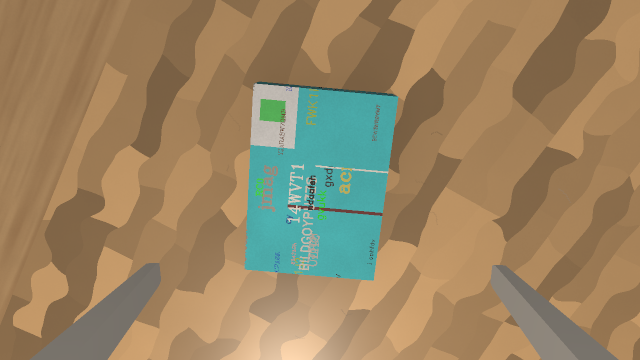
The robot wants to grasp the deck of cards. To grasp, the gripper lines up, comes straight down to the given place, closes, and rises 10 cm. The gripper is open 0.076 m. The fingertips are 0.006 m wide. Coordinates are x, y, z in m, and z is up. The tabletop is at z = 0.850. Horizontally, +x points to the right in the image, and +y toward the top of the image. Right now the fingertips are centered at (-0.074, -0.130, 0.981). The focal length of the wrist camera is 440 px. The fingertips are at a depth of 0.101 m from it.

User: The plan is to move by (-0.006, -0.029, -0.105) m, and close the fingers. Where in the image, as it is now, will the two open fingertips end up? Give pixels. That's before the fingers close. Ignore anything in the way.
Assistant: (233, 224) and (393, 225)

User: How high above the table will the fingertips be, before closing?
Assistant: 0.027 m

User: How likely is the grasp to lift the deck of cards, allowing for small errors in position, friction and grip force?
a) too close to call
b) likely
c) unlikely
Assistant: c

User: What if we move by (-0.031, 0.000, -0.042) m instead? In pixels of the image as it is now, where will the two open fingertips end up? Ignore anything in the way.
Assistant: (113, 210) and (348, 211)

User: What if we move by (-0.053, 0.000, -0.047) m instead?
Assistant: (53, 205) and (280, 206)

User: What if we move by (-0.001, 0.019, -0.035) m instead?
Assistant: (194, 158) and (451, 159)

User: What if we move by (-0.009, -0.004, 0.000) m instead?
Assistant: (123, 287) and (450, 289)
